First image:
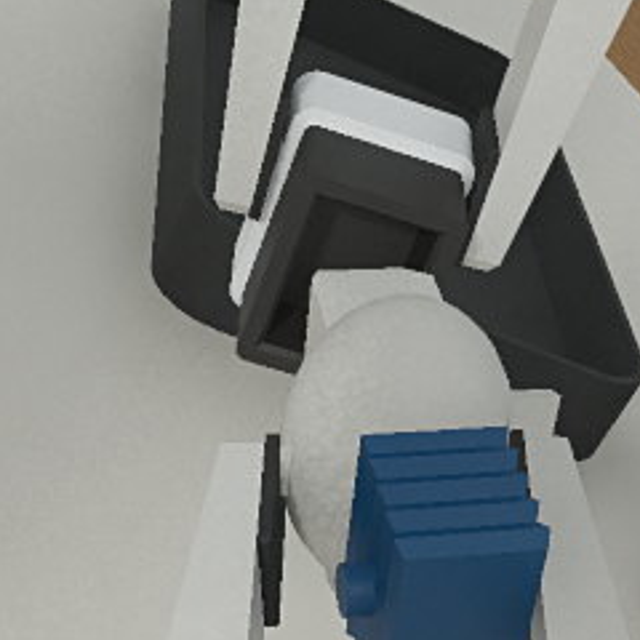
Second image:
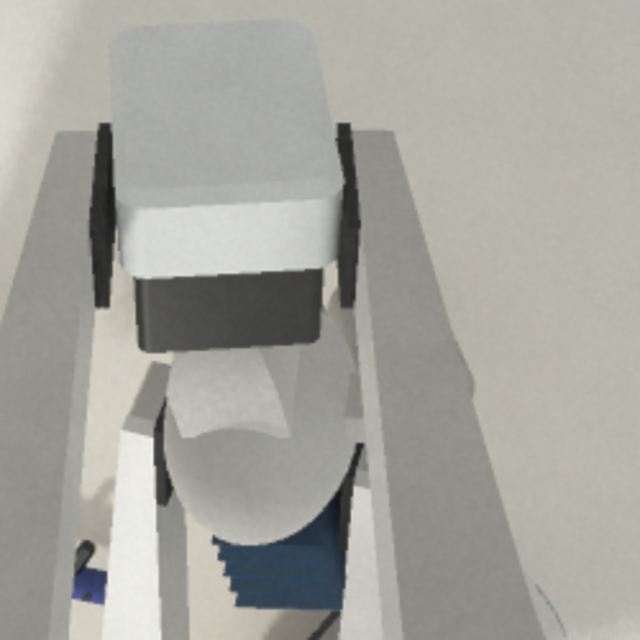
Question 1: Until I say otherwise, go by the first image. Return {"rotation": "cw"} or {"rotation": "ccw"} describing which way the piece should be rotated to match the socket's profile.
{"rotation": "cw"}
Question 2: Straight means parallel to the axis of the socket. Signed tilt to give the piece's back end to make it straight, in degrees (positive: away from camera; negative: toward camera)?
-3°
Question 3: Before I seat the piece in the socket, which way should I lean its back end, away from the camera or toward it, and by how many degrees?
Toward the camera, by 3 degrees.
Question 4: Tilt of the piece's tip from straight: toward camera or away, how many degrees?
Toward, 3°
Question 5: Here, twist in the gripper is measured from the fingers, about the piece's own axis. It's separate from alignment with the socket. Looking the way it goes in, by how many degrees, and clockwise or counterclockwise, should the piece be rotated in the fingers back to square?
It should be rotated 7° counterclockwise back to square.
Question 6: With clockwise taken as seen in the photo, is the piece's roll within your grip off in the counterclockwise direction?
No
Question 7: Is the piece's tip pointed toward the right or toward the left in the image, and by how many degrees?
Toward the left, 12°
